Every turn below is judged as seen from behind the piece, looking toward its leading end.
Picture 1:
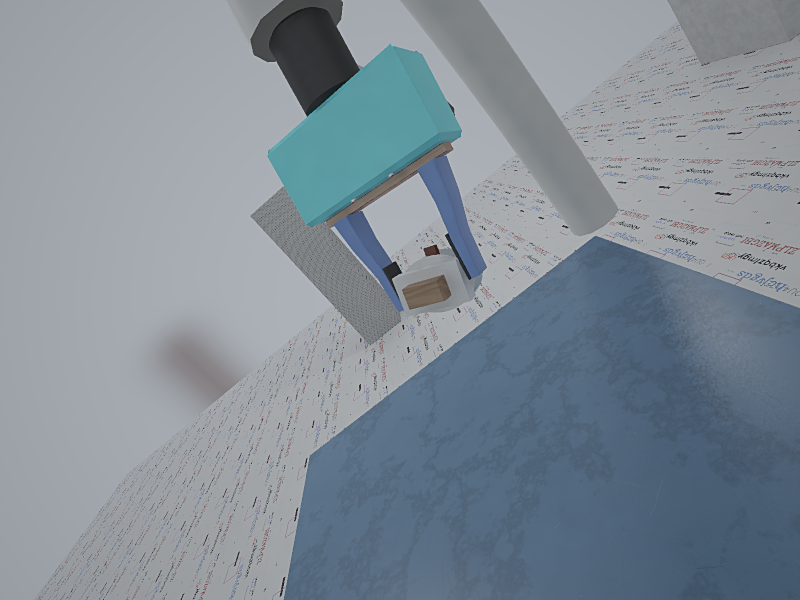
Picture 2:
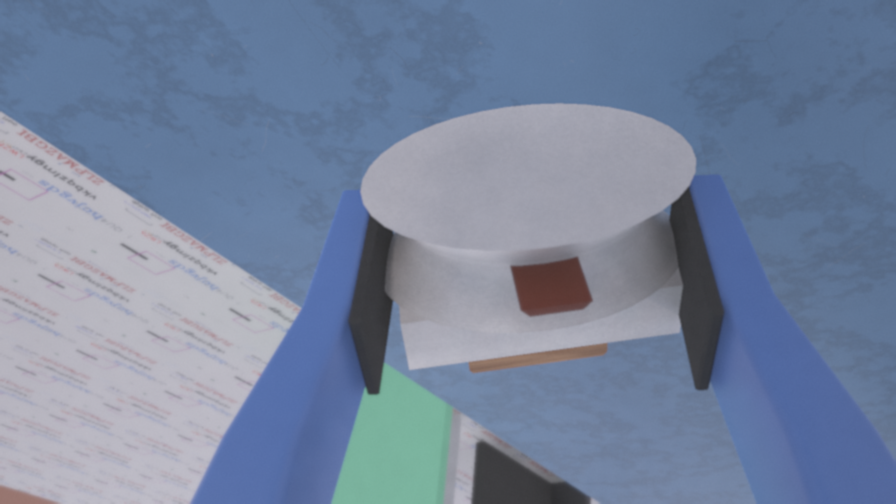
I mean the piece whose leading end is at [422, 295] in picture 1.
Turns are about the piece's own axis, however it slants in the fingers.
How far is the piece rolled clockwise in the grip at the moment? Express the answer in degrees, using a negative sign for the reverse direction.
-9
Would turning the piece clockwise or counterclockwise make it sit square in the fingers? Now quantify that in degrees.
Clockwise, 9 degrees
